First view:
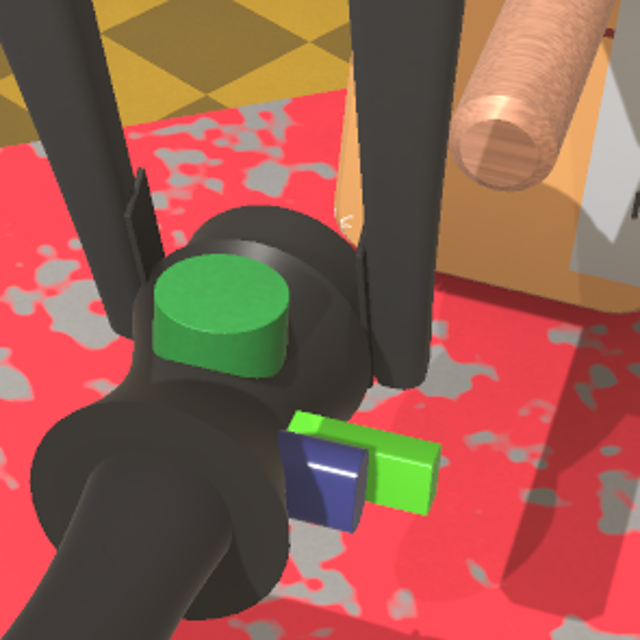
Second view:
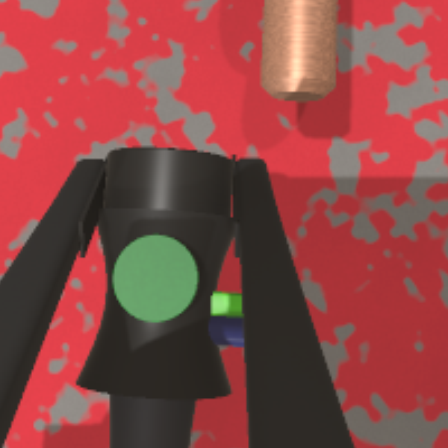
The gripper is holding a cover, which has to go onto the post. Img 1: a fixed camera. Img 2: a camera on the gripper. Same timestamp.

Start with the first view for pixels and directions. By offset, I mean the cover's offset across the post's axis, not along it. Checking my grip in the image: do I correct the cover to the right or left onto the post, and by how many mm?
Right, 14 mm
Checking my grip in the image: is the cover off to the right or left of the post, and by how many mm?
Left, 14 mm
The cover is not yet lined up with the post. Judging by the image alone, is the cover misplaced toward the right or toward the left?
Toward the left
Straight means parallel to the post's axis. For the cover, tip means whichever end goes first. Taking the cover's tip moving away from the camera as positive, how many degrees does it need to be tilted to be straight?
-2°
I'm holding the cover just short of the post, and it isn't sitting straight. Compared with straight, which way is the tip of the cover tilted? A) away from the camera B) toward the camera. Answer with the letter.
A
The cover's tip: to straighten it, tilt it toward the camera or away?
Toward, by 2°.
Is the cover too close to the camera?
No.
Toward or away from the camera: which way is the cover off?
Away from the camera
